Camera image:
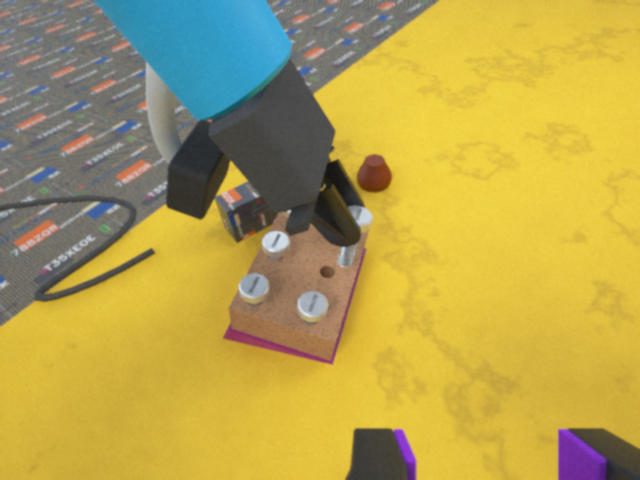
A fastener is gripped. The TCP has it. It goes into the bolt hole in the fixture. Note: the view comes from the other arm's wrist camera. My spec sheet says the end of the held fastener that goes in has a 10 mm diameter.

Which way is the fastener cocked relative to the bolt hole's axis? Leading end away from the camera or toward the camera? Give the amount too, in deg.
toward, 8°
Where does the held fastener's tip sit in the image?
[344, 262]
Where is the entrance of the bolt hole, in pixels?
[327, 271]
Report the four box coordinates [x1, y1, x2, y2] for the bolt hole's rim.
[319, 265, 334, 278]
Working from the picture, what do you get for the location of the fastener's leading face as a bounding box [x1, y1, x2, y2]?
[337, 257, 351, 267]
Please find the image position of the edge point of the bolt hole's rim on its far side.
[328, 265]
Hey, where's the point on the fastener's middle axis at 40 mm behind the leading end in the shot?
[357, 217]
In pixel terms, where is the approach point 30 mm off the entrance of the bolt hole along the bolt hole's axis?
[332, 245]
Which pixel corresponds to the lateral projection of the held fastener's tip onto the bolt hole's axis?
[329, 260]
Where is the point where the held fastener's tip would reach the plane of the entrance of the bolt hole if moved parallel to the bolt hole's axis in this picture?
[341, 273]
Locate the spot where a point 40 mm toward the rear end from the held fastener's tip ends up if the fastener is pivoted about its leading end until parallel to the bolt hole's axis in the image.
[353, 223]
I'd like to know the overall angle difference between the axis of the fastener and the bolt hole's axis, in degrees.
8°
